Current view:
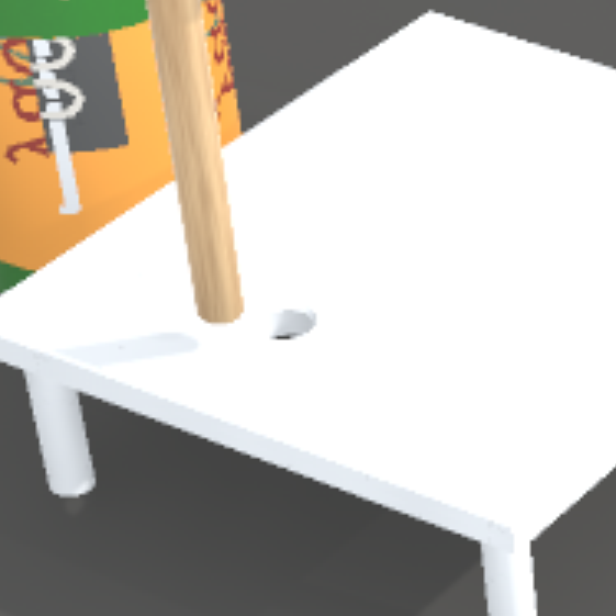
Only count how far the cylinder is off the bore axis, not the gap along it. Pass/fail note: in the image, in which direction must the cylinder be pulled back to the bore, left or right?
Right
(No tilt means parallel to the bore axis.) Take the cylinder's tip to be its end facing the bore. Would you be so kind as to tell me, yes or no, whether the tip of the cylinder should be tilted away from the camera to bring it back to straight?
No
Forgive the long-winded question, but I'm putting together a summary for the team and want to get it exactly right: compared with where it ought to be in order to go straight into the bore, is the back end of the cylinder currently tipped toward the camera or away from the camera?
Toward
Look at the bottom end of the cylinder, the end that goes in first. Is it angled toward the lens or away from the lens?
away
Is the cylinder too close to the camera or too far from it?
Too close
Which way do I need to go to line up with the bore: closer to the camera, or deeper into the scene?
Deeper into the scene.
